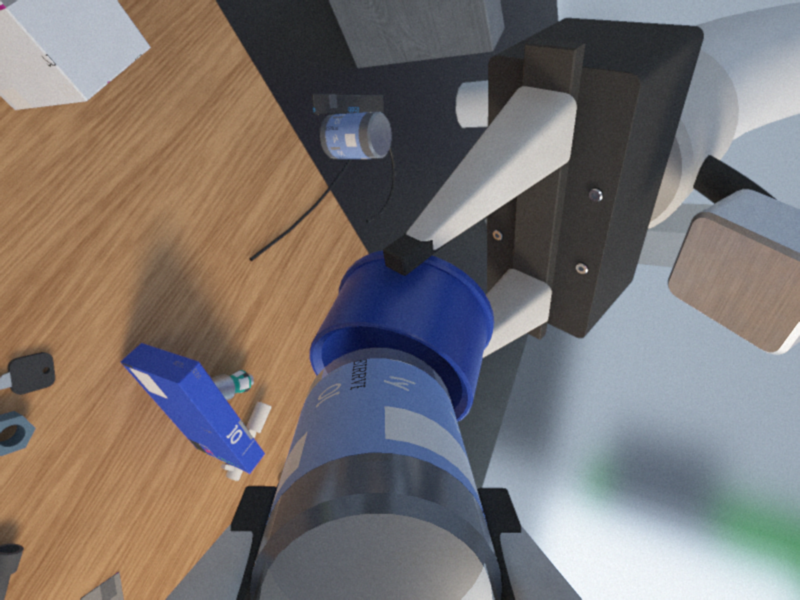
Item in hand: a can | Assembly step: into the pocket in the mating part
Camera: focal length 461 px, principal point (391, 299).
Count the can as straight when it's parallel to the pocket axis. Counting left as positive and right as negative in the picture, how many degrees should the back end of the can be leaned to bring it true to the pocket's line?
11°
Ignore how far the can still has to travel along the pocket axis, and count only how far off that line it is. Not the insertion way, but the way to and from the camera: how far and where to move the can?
3.0 mm farther from the camera
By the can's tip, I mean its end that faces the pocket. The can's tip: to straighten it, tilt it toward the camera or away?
Toward, by 32°.
